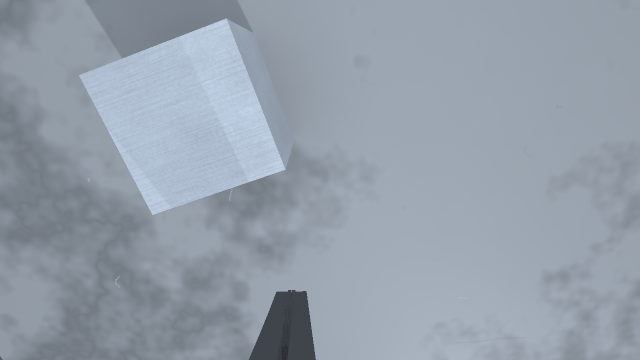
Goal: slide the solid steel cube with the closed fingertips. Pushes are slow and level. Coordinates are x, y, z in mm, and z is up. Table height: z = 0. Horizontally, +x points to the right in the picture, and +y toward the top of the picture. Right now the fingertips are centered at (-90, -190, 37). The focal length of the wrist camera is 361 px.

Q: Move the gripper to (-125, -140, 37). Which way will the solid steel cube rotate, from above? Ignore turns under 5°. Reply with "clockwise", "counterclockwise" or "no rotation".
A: clockwise
